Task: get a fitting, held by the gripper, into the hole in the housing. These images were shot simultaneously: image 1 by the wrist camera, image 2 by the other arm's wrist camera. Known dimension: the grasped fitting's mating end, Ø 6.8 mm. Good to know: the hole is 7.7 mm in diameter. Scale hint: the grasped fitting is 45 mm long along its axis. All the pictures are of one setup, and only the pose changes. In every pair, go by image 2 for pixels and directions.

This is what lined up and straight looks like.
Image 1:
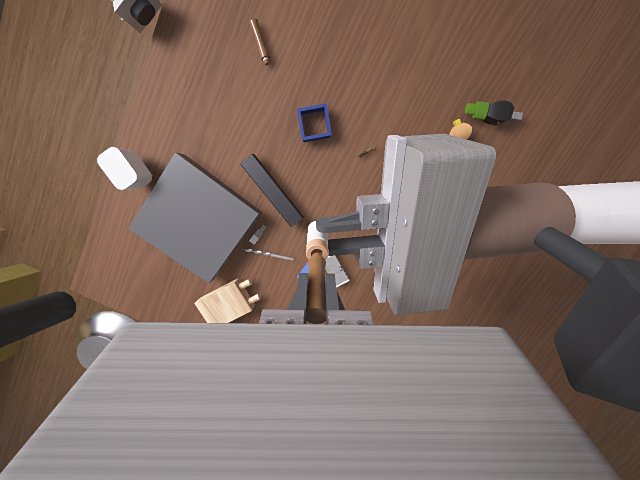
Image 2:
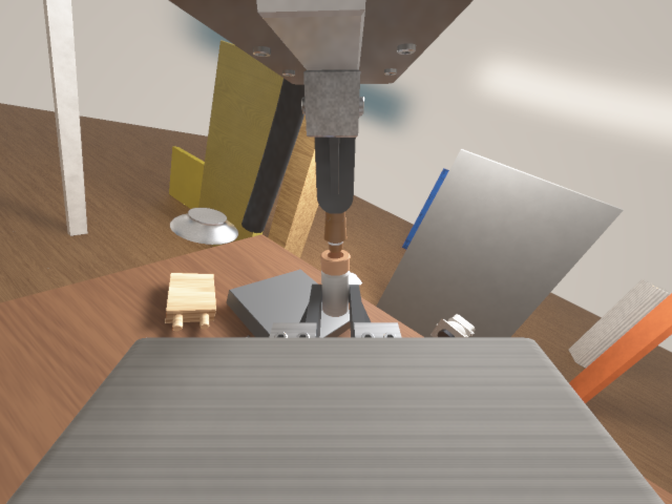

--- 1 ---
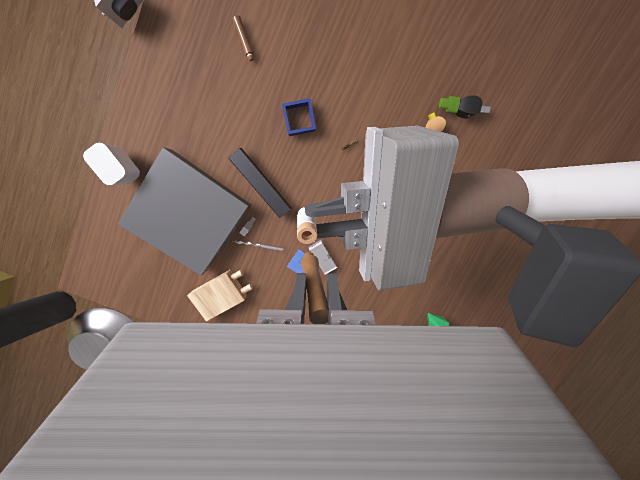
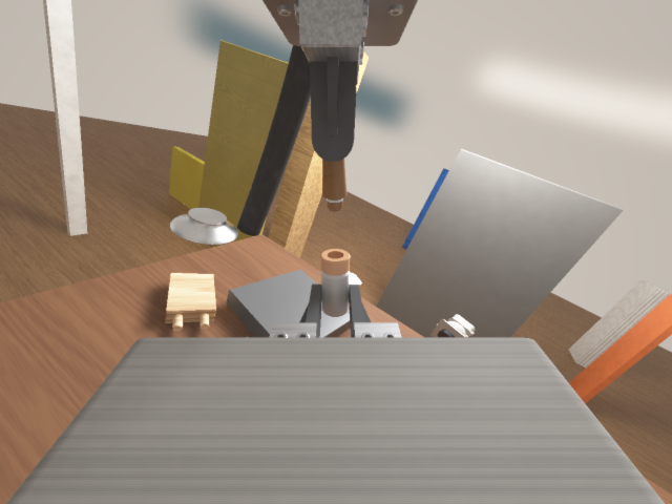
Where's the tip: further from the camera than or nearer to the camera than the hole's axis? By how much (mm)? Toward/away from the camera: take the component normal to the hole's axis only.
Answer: 0 mm
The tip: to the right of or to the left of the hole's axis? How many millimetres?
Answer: 0 mm
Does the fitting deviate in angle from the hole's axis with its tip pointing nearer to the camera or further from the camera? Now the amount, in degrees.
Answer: Further, 6°

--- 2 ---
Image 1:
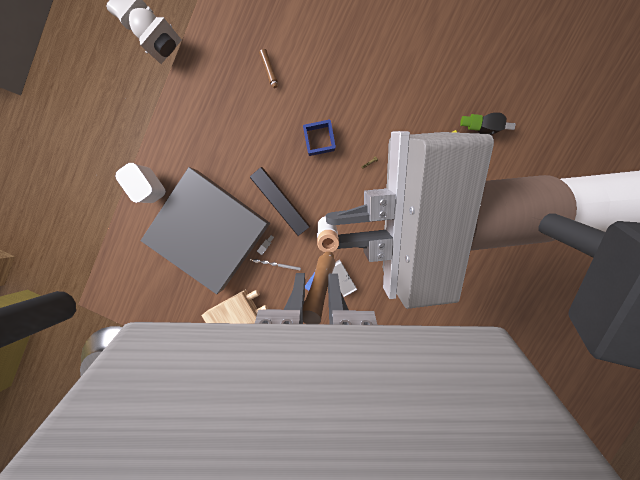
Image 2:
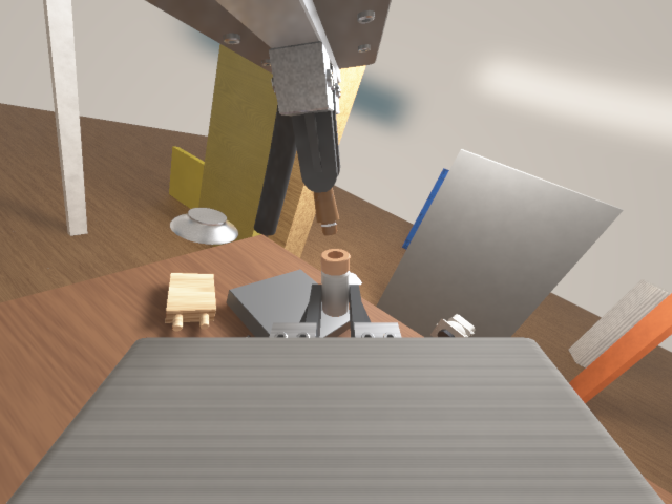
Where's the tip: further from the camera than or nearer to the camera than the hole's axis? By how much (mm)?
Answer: 0 mm
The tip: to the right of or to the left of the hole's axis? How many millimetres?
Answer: Left, 2 mm
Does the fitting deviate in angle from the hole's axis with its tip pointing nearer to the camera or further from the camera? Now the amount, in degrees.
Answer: Nearer, 13°

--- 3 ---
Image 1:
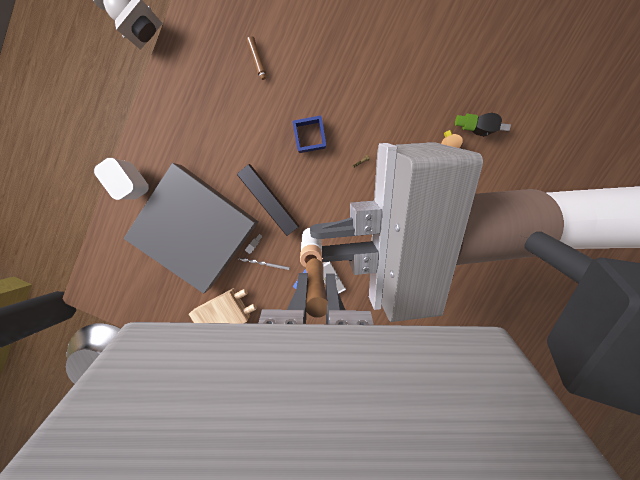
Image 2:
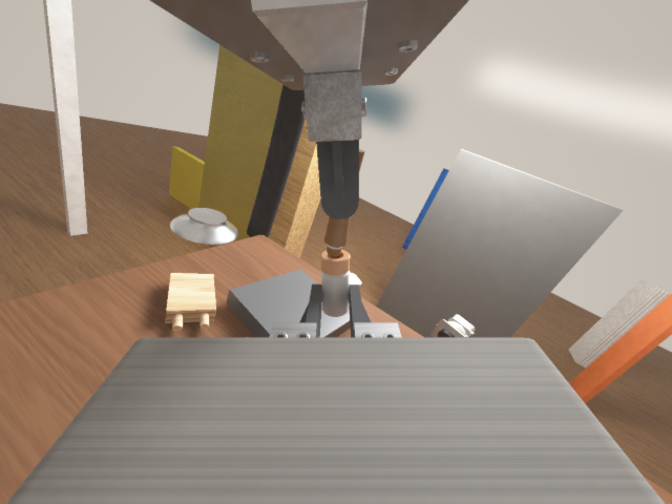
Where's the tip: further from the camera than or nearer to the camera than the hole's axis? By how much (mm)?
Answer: Nearer, 2 mm
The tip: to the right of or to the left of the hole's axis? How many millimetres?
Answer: Left, 1 mm
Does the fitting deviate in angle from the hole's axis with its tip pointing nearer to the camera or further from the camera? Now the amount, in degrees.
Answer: Further, 3°
